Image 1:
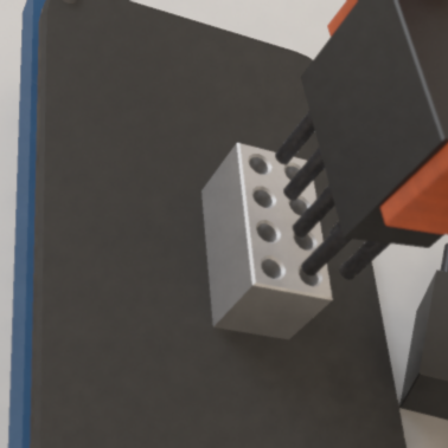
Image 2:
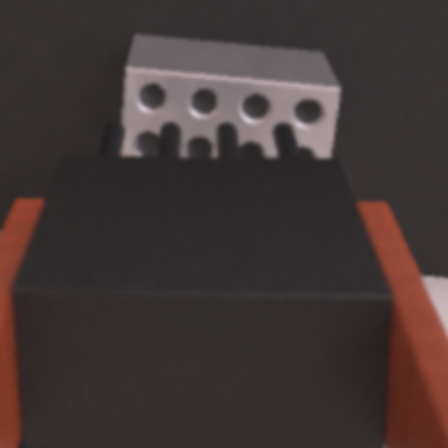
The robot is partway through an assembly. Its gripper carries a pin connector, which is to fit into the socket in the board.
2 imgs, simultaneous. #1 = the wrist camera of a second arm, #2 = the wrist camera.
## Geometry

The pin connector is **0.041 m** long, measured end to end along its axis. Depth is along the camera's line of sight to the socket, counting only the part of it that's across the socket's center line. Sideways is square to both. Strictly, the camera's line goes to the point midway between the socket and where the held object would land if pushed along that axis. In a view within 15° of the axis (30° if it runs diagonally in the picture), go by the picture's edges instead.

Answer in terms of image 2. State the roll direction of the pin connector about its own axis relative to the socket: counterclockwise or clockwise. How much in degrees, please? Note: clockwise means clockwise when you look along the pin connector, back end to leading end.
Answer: counterclockwise, 6 degrees
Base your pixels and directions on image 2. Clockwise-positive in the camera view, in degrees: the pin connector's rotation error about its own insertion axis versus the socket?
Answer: -6°
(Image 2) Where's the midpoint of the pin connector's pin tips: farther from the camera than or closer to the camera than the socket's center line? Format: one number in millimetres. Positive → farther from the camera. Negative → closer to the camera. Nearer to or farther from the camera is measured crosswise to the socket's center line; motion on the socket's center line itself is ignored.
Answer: 0.4
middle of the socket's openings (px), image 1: (284, 218)
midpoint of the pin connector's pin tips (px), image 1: (313, 214)
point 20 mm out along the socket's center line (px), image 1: (341, 154)
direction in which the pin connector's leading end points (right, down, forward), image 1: [-0.40, 0.45, 0.80]
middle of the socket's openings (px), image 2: (227, 129)
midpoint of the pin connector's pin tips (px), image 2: (198, 157)
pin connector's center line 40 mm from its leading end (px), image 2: (199, 370)
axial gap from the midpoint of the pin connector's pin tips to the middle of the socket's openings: 8.1 mm
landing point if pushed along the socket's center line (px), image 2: (198, 132)
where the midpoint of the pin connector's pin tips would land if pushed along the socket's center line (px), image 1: (291, 237)
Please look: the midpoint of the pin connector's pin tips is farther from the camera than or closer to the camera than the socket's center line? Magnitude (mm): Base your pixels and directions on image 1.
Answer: closer, 2.7 mm
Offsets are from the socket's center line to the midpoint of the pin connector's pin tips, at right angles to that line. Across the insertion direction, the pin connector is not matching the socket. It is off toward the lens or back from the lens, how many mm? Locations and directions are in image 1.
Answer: Toward the lens, 2.7 mm.
